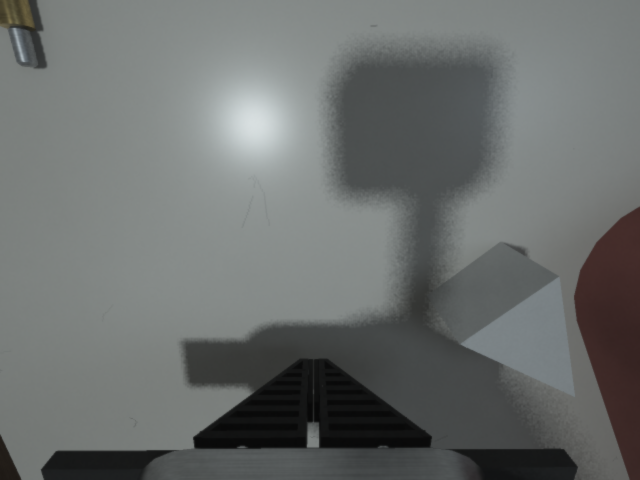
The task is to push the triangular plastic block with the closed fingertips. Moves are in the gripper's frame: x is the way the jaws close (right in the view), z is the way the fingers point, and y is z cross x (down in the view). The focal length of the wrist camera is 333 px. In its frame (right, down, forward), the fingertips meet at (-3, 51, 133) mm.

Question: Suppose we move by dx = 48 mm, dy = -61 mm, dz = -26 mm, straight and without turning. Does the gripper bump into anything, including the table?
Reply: No.
